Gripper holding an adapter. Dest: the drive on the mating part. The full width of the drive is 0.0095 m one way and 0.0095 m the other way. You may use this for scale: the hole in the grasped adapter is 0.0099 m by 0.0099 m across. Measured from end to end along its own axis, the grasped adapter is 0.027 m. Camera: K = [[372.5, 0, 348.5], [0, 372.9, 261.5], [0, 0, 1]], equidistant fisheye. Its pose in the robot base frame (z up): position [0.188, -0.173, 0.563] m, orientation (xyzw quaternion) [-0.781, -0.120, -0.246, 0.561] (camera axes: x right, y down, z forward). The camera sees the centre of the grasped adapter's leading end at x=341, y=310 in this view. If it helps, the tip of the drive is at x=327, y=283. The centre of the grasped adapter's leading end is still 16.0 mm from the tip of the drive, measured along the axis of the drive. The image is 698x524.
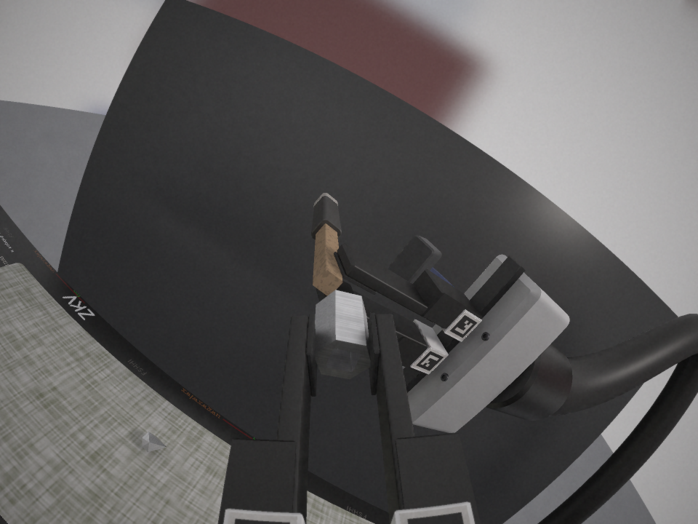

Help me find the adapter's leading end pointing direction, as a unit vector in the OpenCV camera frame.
[-0.03, -0.54, 0.84]

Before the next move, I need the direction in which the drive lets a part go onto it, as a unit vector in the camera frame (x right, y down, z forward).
[-0.06, -0.38, 0.92]

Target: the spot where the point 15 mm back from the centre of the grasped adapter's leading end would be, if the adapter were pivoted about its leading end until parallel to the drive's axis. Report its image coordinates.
x=343, y=330

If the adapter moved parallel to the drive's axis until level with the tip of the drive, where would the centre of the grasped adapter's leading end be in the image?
x=339, y=291

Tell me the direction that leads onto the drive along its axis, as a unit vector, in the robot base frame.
[0.00, 1.00, 0.05]

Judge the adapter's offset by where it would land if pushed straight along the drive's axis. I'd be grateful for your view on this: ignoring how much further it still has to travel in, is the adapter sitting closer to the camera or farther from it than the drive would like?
farther

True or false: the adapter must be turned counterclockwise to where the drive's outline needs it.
False

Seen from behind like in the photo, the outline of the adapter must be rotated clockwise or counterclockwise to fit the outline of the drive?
clockwise

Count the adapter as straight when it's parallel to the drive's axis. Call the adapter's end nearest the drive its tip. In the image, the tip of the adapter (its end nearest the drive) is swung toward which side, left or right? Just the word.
right

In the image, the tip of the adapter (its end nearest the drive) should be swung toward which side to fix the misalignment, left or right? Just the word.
left

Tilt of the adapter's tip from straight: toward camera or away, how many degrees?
Toward, 10°

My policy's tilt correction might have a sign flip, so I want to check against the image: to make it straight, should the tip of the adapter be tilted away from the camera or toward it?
The tip should be tilted away from the camera.

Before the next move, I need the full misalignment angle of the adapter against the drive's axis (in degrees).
10
